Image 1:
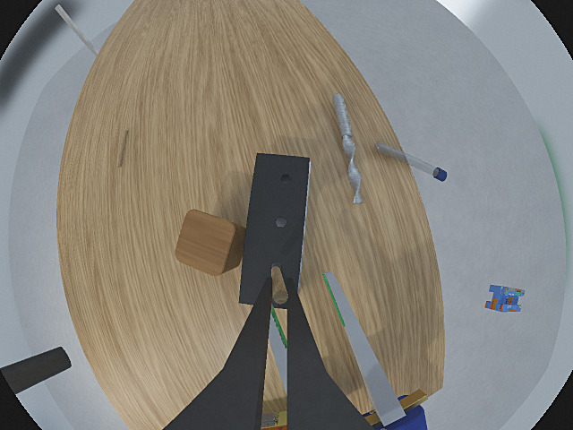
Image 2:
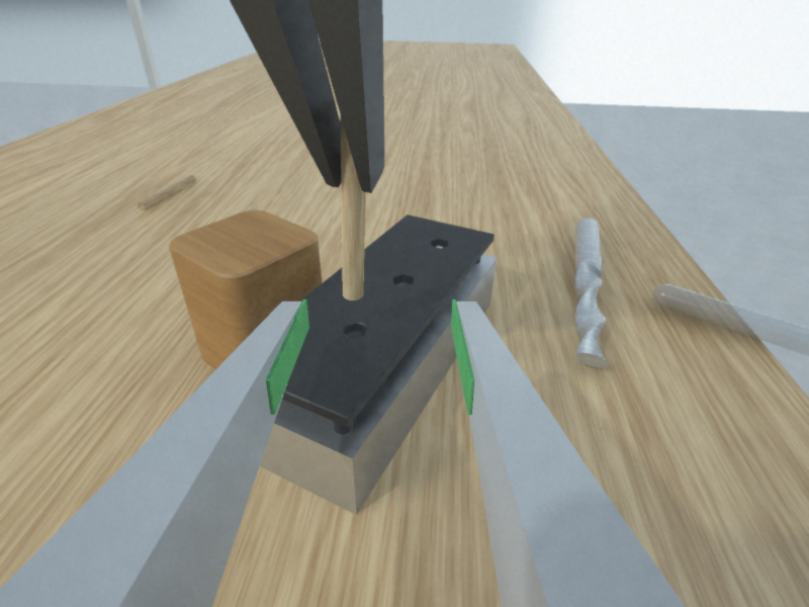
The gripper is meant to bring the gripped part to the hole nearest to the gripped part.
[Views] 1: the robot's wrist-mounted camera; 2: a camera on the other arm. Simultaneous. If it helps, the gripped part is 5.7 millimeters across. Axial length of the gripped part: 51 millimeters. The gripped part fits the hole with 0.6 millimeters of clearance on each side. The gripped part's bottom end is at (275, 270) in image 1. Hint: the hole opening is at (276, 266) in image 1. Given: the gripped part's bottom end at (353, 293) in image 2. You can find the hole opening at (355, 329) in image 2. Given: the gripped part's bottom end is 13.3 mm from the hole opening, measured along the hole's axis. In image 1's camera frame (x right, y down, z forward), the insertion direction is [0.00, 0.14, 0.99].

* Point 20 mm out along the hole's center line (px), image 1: (274, 270)
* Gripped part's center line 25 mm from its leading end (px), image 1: (277, 280)
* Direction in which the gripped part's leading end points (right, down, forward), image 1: [-0.09, 0.08, 0.99]
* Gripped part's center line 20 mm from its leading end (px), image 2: (353, 230)
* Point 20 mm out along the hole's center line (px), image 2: (352, 270)
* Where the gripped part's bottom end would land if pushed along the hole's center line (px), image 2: (355, 332)
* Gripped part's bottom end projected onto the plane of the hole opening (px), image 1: (276, 268)

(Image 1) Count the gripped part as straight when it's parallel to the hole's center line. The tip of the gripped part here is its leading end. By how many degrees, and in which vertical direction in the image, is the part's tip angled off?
4° up

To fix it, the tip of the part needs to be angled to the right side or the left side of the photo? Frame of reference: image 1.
It needs to be angled to the right side.

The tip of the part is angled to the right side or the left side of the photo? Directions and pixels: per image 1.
It is angled to the left side.

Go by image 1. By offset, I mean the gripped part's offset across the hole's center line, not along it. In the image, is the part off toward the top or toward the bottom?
Bottom
